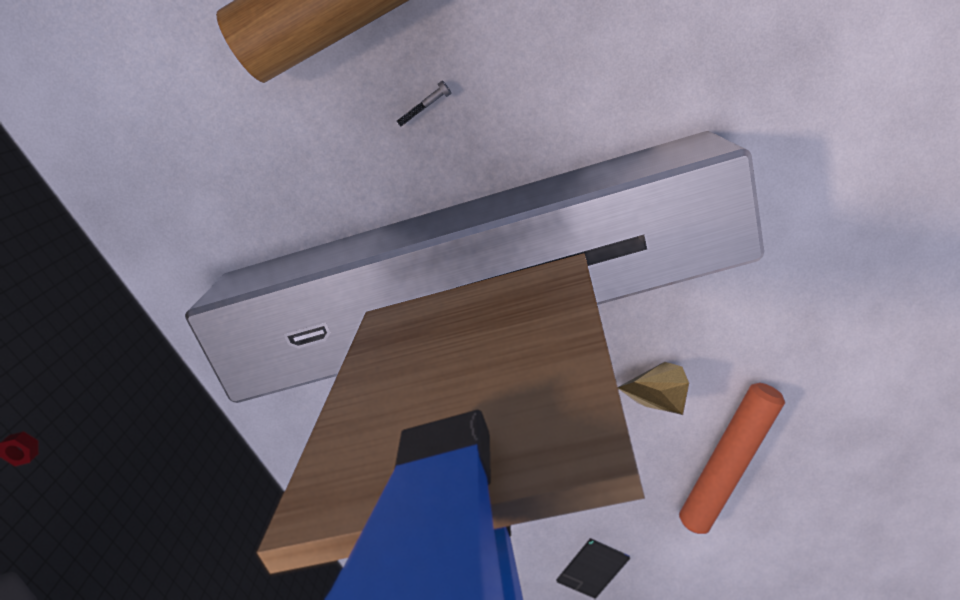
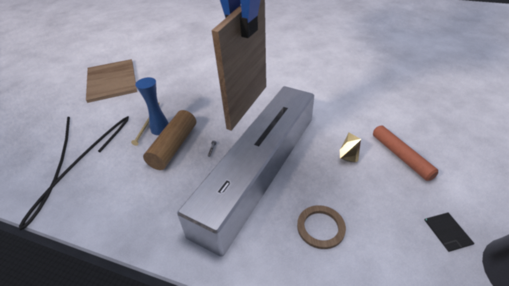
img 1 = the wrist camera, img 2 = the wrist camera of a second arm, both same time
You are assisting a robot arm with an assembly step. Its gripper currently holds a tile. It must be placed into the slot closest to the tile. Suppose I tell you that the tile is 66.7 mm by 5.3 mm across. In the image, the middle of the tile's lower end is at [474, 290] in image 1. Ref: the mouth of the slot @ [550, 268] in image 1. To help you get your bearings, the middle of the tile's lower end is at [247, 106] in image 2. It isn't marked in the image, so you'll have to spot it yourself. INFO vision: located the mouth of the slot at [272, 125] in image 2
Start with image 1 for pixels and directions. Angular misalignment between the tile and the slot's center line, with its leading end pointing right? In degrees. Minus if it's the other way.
+3
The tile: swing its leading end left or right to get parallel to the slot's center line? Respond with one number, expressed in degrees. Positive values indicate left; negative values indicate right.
+3
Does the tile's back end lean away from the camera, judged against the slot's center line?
yes
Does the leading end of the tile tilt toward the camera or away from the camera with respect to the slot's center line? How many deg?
2° toward
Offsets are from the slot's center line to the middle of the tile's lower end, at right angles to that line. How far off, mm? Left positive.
24.7 mm
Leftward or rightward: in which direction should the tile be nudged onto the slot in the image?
Rightward
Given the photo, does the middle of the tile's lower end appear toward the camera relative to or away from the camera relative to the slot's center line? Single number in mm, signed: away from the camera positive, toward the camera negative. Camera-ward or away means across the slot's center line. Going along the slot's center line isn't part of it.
-10.1
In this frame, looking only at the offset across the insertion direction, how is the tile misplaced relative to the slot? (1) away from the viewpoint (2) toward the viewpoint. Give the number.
2
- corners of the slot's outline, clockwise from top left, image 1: [455, 287], [644, 234], [647, 249], [460, 301]
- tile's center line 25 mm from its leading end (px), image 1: [469, 332]
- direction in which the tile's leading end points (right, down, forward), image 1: [0.04, -0.45, 0.89]
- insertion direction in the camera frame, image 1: [-0.01, -0.40, 0.92]
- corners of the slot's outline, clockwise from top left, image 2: [283, 106], [288, 108], [258, 146], [253, 144]
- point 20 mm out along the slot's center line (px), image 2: [272, 109]
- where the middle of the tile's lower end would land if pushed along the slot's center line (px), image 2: [249, 134]
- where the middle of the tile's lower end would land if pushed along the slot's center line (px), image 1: [475, 251]
